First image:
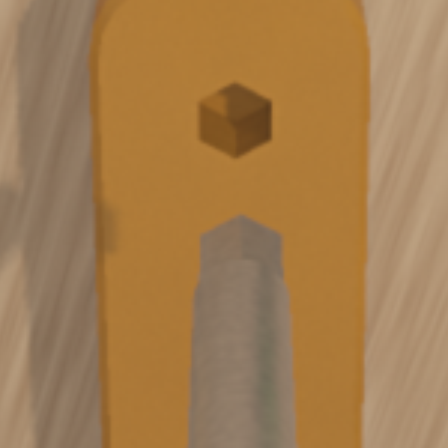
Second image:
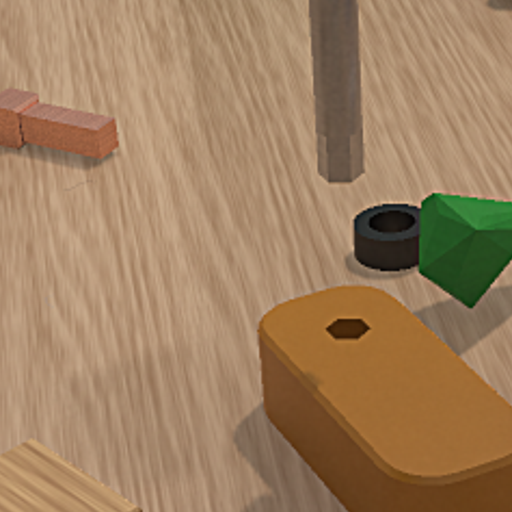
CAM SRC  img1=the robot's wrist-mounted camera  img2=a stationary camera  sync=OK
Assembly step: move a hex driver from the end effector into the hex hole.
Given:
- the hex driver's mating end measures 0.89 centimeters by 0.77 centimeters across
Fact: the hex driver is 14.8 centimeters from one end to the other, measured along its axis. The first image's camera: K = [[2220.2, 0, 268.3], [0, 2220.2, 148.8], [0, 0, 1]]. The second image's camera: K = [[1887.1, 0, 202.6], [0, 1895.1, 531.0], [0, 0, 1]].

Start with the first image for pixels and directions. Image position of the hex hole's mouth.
(235, 120)

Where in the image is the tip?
(241, 253)

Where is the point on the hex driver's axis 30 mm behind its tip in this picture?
(241, 415)

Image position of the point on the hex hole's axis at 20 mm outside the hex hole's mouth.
(235, 197)

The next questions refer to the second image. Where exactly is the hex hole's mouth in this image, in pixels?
(347, 328)

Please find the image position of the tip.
(341, 175)

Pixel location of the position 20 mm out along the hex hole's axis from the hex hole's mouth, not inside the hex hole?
(343, 240)

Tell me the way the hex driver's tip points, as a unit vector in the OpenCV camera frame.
[0.09, 0.79, 0.60]

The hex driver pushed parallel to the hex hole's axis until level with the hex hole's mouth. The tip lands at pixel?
(349, 327)

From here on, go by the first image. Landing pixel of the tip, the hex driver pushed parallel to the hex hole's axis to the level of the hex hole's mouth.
(240, 116)

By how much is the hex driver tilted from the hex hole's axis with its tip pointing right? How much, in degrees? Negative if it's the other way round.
0

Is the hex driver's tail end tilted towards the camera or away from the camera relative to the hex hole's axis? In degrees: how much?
away, 1 degree

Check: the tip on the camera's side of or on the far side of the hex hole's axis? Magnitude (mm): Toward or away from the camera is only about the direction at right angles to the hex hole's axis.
camera's side, 0.5 mm

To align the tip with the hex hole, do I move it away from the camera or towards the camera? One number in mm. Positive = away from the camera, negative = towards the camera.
0.5
